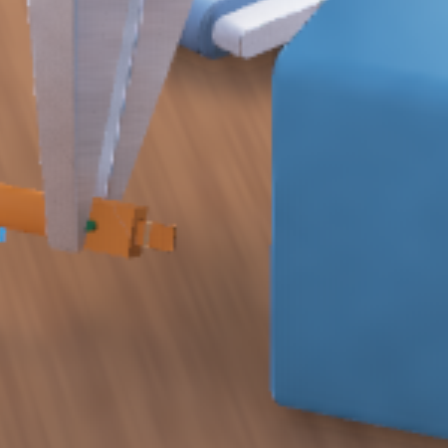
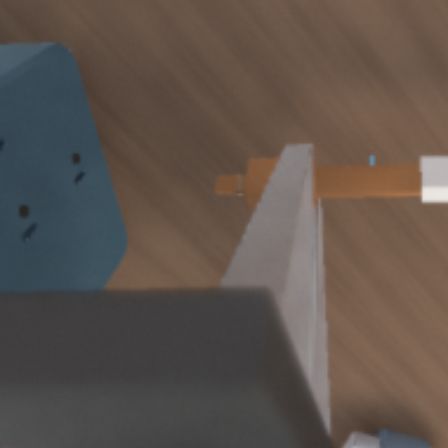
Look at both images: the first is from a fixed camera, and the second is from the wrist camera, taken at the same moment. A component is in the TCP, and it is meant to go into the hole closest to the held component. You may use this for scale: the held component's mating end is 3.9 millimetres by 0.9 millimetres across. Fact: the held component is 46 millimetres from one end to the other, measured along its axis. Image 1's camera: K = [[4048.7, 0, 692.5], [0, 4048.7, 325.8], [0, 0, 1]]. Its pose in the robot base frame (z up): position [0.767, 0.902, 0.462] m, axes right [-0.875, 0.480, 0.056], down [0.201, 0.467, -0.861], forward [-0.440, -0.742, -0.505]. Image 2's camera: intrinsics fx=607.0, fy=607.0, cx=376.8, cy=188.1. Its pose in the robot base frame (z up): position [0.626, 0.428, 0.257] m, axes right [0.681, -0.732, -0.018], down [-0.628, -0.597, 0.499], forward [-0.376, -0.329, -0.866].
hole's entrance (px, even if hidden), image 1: (322, 280)
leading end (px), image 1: (174, 239)
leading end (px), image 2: (216, 185)
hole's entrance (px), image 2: (80, 176)
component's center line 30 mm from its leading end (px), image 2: (388, 180)
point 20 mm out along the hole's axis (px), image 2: (193, 173)
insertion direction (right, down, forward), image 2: [-1.00, 0.03, 0.04]
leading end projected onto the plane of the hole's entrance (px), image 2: (81, 188)
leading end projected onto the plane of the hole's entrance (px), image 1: (326, 269)

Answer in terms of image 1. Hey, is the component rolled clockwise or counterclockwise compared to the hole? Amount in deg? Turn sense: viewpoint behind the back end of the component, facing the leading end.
Unclear from this view: somewhere between 2 degrees clockwise and 34 degrees counterclockwise. A closer look or another angle would help.

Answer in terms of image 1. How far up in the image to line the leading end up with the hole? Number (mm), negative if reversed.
-1.8

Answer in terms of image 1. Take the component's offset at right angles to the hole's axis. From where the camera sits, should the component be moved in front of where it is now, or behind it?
in front

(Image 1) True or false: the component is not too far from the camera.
False

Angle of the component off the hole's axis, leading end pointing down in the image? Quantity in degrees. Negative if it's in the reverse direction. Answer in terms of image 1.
0

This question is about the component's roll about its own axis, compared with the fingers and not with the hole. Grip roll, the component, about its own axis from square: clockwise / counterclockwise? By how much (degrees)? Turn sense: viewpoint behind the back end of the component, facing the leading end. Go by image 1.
Hard to tell from this view: probably between 15 degrees clockwise and 22 degrees counterclockwise. A closer look or another angle would help.

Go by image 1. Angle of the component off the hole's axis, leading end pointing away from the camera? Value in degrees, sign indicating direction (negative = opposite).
0
